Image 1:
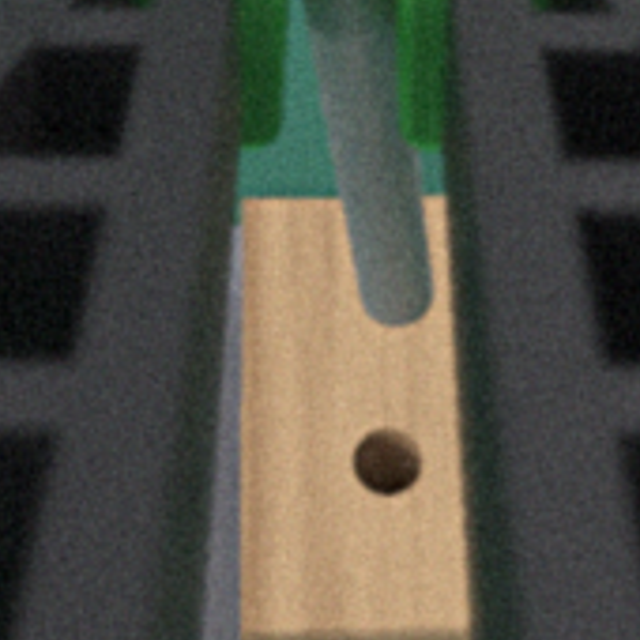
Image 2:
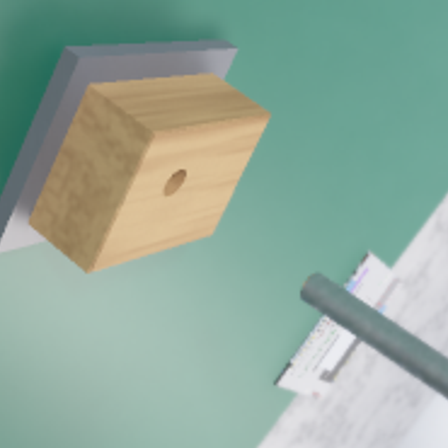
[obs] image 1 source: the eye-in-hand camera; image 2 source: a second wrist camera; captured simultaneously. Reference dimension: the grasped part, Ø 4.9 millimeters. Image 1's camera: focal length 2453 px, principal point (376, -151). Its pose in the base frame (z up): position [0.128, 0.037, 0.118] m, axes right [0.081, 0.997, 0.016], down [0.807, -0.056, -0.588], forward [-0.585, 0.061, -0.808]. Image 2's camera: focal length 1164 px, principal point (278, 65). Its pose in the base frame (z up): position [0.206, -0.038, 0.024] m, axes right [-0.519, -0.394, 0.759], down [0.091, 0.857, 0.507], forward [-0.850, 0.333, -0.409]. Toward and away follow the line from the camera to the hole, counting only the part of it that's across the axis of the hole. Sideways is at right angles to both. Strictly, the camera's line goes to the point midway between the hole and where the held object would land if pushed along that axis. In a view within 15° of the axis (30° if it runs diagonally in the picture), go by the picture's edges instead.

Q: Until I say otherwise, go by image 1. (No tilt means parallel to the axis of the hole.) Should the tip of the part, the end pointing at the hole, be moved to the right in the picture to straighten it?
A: No

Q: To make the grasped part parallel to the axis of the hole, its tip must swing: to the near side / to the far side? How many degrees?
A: 4 deg to the near side

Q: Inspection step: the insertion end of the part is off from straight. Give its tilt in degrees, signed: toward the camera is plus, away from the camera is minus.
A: -4°

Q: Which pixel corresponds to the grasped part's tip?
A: (397, 294)

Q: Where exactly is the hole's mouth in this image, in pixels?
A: (387, 461)

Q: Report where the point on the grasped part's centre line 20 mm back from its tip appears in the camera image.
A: (376, 160)

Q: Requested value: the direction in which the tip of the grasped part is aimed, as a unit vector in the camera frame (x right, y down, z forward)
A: [0.07, 0.54, 0.84]

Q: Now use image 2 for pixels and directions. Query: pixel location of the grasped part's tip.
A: (309, 285)

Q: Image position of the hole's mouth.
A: (174, 182)

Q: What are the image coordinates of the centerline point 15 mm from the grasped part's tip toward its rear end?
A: (390, 339)

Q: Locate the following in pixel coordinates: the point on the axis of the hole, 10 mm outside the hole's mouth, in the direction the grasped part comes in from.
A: (221, 218)

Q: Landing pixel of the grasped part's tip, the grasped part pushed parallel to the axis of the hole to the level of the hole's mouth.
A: (175, 183)

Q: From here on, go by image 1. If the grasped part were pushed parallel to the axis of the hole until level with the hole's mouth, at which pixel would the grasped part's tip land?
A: (388, 460)

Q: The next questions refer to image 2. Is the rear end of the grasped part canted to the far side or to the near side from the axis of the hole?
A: near side

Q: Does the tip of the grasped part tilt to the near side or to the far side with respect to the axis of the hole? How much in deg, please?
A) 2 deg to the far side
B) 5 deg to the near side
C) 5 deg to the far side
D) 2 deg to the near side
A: C

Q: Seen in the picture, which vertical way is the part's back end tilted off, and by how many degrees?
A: Up, 3°

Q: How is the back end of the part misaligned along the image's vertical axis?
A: Tilted up
